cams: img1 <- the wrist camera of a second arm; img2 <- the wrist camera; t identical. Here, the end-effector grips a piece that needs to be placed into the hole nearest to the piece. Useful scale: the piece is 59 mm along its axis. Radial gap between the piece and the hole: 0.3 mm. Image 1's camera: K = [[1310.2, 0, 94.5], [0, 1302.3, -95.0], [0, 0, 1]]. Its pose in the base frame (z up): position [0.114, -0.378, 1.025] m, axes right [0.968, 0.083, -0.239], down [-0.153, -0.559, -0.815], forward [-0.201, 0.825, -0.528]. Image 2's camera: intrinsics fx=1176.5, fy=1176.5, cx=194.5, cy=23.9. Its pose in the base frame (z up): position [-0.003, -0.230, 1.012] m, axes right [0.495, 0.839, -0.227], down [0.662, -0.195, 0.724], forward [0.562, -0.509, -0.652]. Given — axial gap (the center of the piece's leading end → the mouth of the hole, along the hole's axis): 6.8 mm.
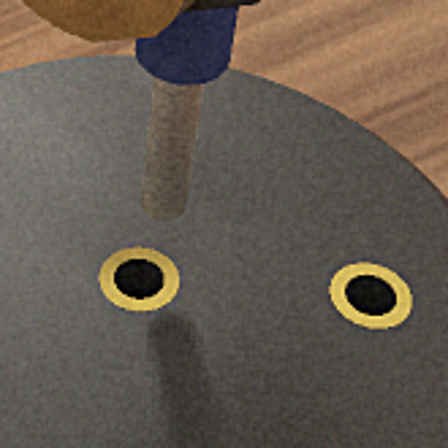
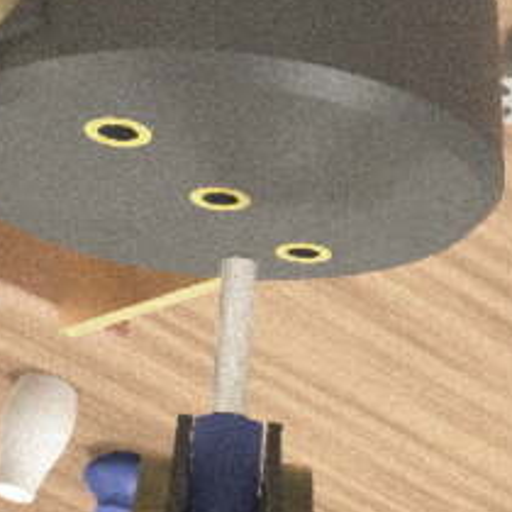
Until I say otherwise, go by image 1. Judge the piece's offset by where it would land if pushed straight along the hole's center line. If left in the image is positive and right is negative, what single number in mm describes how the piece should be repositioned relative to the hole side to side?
+2 mm
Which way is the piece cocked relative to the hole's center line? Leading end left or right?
Left
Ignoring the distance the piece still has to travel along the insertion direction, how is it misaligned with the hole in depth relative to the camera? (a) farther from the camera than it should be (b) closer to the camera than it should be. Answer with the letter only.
a
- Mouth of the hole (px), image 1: (139, 278)
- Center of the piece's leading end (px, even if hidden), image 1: (162, 207)
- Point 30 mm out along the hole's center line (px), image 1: (154, 14)
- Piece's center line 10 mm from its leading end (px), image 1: (173, 125)
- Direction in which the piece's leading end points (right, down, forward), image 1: [-0.06, 0.82, 0.58]
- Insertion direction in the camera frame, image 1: [-0.02, 0.83, 0.56]
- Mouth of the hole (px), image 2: (220, 198)
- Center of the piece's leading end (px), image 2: (239, 257)
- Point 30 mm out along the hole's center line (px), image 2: (197, 467)
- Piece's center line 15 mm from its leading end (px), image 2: (230, 392)
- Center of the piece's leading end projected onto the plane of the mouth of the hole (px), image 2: (244, 201)
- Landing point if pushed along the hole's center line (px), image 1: (159, 260)
